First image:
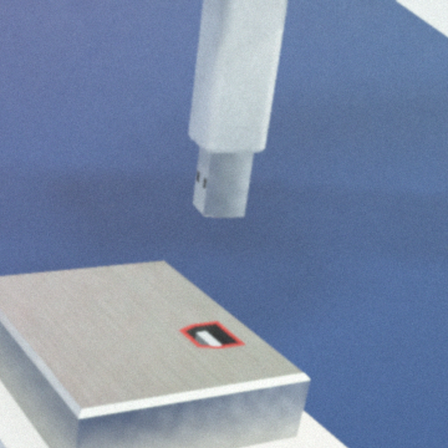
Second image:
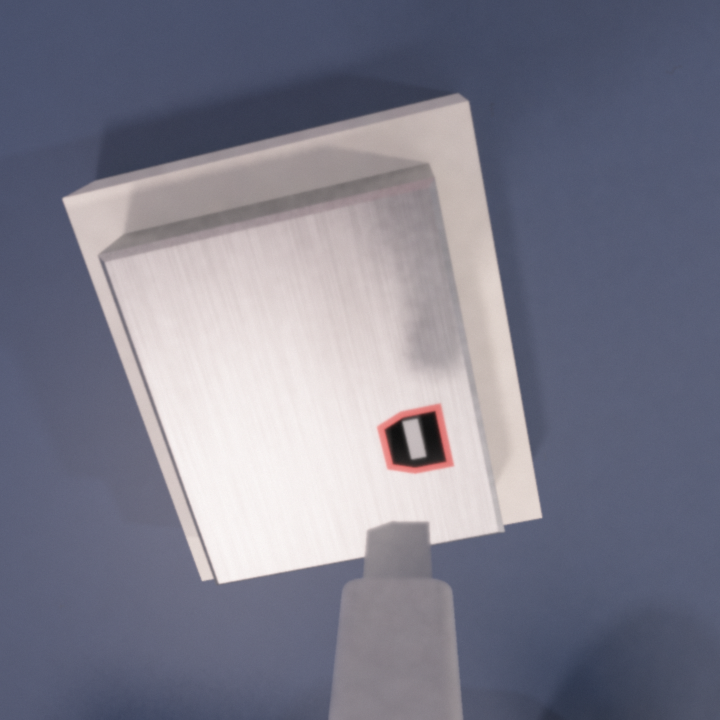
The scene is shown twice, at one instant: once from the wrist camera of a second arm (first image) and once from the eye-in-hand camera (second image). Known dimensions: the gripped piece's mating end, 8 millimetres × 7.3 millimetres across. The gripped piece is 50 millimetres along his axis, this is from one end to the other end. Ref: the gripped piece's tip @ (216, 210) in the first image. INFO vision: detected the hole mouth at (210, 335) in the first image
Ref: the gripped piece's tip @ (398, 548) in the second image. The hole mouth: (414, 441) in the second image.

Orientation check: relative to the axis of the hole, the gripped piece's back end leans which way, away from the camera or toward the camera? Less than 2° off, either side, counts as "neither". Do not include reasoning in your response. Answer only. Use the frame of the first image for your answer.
neither

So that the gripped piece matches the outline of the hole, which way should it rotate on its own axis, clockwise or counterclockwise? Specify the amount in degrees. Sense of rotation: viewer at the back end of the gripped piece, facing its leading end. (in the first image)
counterclockwise, 11.3°

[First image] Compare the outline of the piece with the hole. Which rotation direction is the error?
Clockwise

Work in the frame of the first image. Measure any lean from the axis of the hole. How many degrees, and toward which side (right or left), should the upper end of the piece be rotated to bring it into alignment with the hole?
1.5° to the right

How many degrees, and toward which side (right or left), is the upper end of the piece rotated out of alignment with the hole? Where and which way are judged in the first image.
1.5° to the left

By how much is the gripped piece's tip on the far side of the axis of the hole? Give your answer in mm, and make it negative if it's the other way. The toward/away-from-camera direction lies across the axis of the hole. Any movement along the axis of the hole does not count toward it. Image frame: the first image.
-1.9

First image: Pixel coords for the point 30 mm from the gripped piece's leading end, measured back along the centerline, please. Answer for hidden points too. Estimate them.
(240, 35)

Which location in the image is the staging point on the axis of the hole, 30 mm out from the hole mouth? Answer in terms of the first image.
(235, 186)

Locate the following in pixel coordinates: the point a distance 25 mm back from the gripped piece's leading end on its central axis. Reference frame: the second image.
(396, 712)

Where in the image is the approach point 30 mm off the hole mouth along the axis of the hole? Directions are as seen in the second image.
(426, 564)

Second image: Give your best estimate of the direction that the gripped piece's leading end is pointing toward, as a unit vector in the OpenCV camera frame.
[0.05, -0.38, 0.92]

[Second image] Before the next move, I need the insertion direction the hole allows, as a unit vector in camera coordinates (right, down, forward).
[0.02, -0.37, 0.93]

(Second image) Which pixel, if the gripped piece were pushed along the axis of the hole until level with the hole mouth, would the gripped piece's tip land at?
(393, 446)

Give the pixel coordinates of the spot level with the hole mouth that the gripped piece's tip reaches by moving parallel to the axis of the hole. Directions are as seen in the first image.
(196, 337)
